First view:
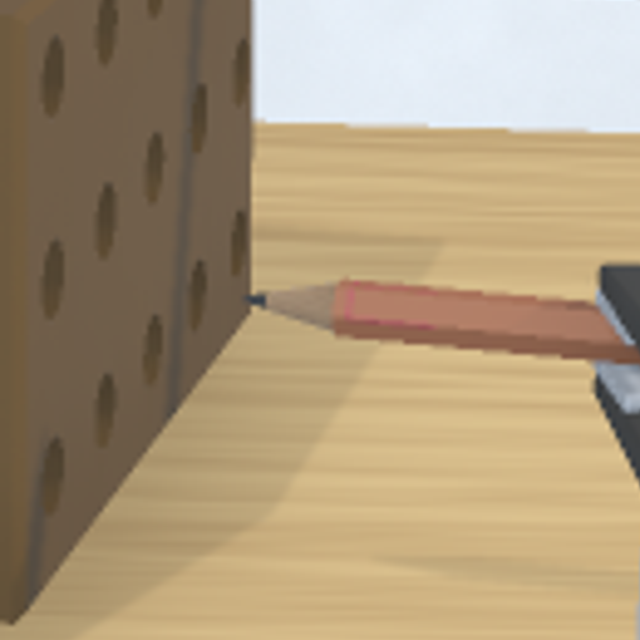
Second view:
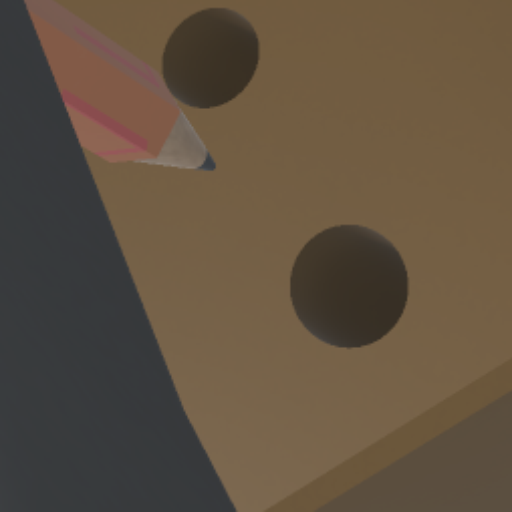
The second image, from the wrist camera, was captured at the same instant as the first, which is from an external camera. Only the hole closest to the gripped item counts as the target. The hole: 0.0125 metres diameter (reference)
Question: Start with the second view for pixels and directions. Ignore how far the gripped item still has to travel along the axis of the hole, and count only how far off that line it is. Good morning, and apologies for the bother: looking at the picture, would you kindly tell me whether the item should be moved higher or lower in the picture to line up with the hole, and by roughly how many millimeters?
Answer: Lower, by 3.3 mm
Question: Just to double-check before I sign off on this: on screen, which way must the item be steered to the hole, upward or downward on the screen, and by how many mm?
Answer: Downward, 3.3 mm
